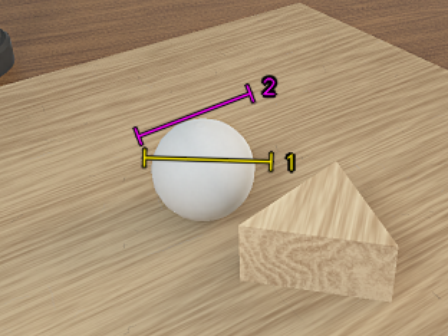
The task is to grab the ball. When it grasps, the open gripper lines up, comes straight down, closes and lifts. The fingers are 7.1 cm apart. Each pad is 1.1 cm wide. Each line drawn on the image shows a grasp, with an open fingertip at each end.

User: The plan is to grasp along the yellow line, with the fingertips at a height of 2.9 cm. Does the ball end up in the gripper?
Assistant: Yes.
